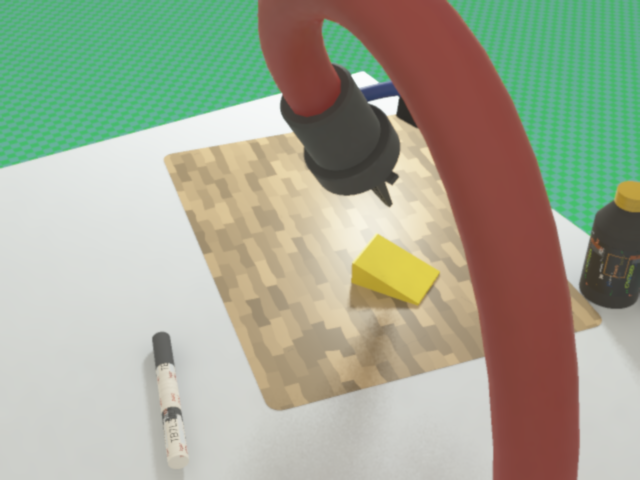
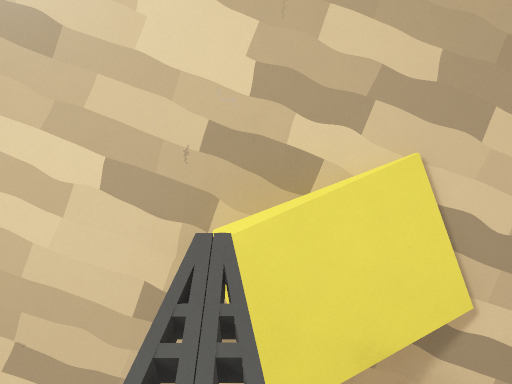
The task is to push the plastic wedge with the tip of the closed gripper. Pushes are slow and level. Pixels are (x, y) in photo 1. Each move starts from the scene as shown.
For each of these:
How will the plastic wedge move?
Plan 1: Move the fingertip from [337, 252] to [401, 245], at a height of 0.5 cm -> It slides, and turns clockwise by about 35° (seen from above).
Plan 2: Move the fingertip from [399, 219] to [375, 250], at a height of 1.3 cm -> It slides, and turns counterclockwise by about 20° (seen from above).
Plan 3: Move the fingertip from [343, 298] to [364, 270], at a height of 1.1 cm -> It slides, and turns clockwise by about 10° (seen from above).
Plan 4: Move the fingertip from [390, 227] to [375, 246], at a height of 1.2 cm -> It slides, and turns counterclockwise by about 15° (seen from above).
